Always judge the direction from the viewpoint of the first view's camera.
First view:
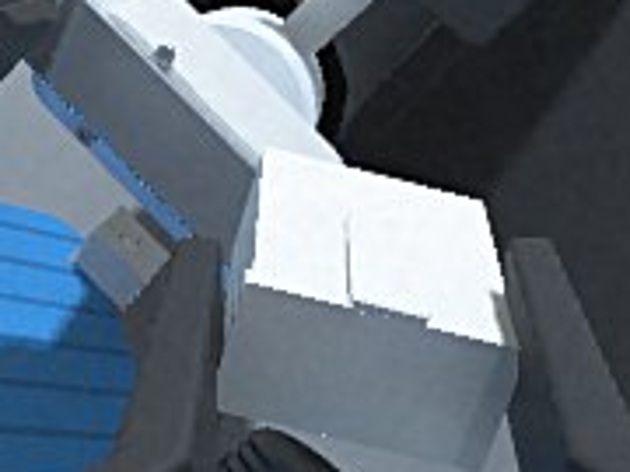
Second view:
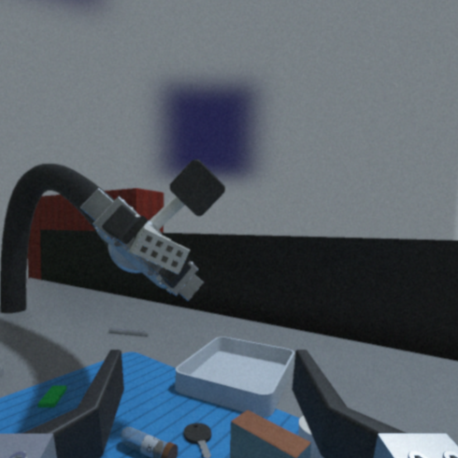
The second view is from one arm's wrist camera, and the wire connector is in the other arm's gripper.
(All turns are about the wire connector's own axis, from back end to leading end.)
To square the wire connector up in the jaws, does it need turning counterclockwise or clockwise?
Counterclockwise
